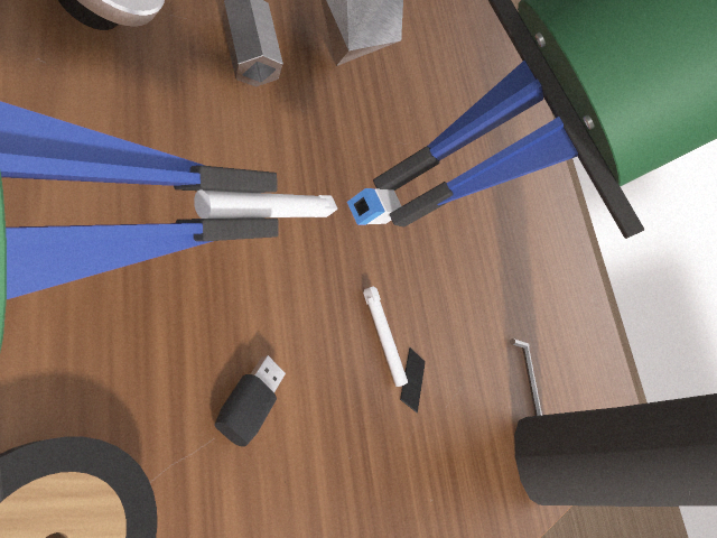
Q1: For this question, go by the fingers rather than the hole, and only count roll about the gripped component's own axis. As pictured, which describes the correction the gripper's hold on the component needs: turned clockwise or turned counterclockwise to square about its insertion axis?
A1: It needs to be turned clockwise.
